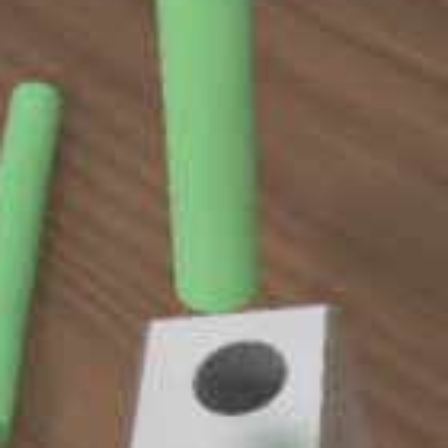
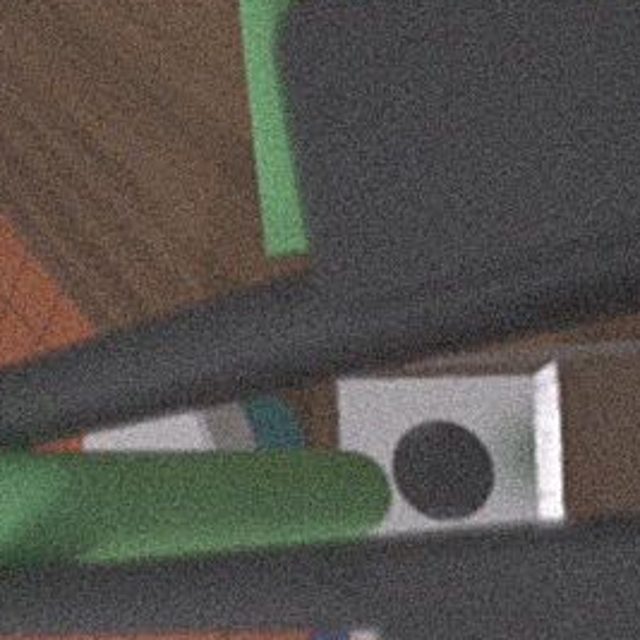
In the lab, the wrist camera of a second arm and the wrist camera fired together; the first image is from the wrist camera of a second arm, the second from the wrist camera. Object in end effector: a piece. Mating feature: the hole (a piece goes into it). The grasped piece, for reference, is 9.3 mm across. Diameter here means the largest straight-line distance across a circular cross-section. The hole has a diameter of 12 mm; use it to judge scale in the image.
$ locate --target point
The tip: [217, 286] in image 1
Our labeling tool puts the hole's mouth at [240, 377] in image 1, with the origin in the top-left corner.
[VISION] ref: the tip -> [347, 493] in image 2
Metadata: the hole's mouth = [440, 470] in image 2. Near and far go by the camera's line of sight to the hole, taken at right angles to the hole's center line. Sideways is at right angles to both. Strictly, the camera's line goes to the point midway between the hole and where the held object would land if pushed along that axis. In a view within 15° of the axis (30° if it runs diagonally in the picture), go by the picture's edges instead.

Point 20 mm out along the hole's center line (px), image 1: [206, 270]
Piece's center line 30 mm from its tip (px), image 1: [207, 74]
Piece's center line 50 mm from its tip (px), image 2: [26, 507]
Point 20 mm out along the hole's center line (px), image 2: [325, 492]
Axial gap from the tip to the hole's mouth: 17.5 mm
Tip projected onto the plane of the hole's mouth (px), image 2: [447, 473]
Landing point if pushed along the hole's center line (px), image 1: [246, 378]
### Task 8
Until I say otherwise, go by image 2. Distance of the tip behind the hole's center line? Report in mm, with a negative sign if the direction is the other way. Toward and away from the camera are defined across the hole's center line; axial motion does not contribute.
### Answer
-0.7
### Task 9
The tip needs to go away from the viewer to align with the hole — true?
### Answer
Yes
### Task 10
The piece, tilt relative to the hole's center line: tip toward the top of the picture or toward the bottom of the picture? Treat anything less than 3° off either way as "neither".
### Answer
Down
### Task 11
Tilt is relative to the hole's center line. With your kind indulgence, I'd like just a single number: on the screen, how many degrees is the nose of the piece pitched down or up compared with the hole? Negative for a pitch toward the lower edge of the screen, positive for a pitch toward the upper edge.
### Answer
-4°
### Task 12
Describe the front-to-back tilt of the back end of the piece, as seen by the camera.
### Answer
Leaning toward the camera
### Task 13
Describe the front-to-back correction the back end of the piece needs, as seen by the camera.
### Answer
Leaning away from the camera
